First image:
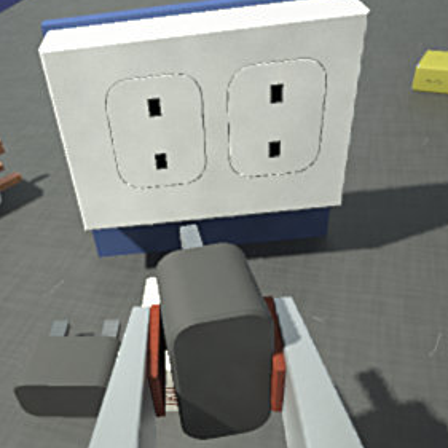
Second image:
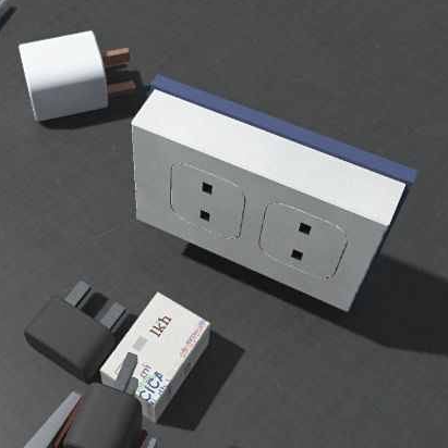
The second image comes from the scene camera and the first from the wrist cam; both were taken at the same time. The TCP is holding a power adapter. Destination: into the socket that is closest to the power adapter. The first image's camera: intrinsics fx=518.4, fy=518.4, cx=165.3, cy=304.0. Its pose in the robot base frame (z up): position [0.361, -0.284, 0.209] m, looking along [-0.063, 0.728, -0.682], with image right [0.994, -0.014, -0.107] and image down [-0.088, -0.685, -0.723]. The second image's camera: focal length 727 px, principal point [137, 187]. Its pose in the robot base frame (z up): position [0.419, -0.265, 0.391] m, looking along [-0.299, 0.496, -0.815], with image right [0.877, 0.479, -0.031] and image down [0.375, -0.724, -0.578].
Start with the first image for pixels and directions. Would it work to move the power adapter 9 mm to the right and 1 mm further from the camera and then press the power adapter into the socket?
No. That move goes the wrong way. Swing the power adapter's back end 7° to the left and 3° further from the camera, pivoting on its leading end. Shift the power adapter 9 mm to the left and 1 mm further from the camera. Then push it straight in.
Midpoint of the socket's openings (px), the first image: [157, 135]
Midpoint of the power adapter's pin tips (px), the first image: [191, 269]
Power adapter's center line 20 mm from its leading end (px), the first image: [206, 319]
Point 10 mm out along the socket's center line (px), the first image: [158, 147]
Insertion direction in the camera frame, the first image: [-0.01, -0.68, 0.73]
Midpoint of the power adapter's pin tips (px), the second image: [133, 368]
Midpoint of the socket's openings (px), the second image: [206, 202]
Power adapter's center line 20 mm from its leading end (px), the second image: [113, 415]
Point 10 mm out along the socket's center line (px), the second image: [196, 219]
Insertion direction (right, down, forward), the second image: [0.48, -0.72, 0.50]
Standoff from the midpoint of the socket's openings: 84 mm
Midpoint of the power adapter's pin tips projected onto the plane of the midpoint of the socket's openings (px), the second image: [224, 209]
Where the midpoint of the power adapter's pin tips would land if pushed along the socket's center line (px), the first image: [180, 131]
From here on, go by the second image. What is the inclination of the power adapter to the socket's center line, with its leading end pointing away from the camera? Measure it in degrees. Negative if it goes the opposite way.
4
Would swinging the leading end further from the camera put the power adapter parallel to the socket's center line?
No
